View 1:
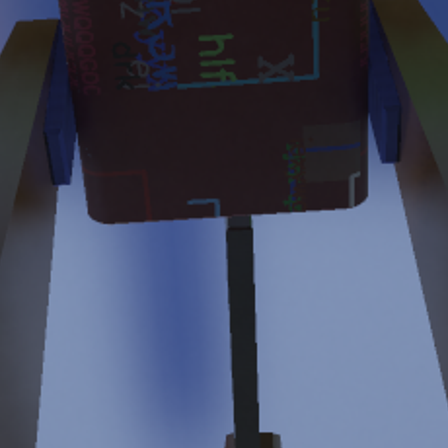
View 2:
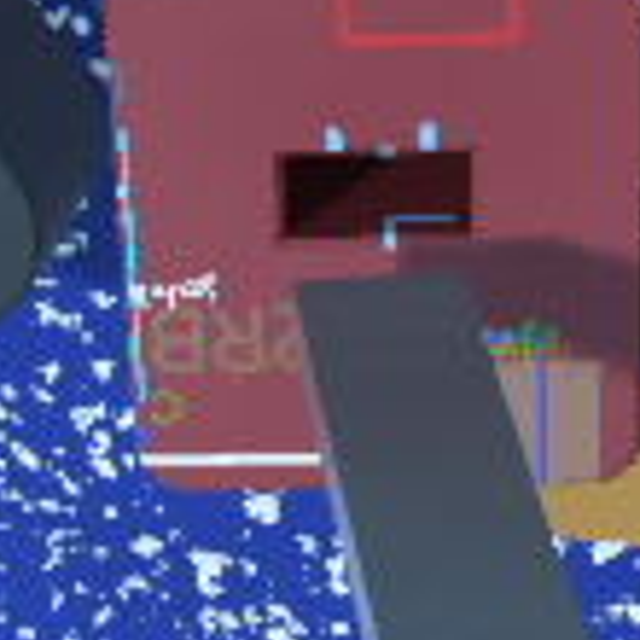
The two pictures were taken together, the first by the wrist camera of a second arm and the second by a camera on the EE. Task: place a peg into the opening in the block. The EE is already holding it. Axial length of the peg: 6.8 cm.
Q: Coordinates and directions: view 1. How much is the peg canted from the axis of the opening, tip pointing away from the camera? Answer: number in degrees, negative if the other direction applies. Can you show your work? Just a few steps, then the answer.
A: Tip at (237, 212)
30 mm back along its center line: (244, 383)
If it were straight, that would be at (247, 368)
The difference has a component of 16.2 px closer to the camera
At about 4.31 px/mm, that's 16.2 / 4.31 = 3.8 mm
Its back end leans asin(3.8 / 30) = 7° that way, so its tip points farther from the camera
Answer: 7
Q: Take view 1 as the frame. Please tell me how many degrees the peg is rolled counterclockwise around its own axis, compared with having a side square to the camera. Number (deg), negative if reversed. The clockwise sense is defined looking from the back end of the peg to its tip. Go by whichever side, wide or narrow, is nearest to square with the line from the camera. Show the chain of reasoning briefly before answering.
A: Across its tip, its midline runs from (224, 213) to (251, 211)
Square to the camera, that would run from (224, 213) to (251, 212)
So it's rolled about 1° clockwise
Answer: -1
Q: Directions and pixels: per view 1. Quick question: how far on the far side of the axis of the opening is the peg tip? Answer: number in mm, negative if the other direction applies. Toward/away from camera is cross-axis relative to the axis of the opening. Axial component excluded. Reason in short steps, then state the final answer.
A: View 1: tip at (237, 212), opening at (219, 155)
View 2: tip at (376, 304), opening at (377, 198)
Let g be the gap along the axis, d the offset away from view 1's camera, and s the offset to the right in view 1
s ≈ 2.1 mm
In view 1 it looks 8.5 mm out along the axis: 0.85 g - 0.52 d = 8.5
In view 2 it looks 0.1 mm across the axis (right is positive): -1.0 d + 0.05 s = 0.1
Solving: g = 10.0 mm, d = 0.0 mm
Answer: 0.0
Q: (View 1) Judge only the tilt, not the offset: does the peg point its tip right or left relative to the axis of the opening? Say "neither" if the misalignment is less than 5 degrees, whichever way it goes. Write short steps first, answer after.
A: Tip at (237, 212)
30 mm back along its center line: (244, 383)
If it were straight, that would be at (247, 368)
The difference has a component of 4.2 px left
At about 6.35 px/mm, that's 4.2 / 6.35 = 0.7 mm
Its back end leans asin(0.7 / 30) = 1° that way, so its tip points right
Answer: neither
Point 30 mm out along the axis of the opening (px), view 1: (231, 320)
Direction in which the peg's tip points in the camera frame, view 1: [-0.05, -0.91, -0.41]
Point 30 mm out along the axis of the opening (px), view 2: (372, 432)
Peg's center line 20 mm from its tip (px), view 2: (420, 458)
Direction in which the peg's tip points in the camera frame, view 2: [-0.12, -0.57, 0.81]
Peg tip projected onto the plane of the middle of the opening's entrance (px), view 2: (378, 232)
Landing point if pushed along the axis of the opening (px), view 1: (234, 154)
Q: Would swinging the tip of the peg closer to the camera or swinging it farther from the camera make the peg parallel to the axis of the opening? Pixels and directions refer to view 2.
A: Closer
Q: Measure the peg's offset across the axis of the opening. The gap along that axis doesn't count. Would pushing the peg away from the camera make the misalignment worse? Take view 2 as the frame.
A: Yes
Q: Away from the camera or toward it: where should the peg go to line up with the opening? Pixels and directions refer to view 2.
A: Toward it
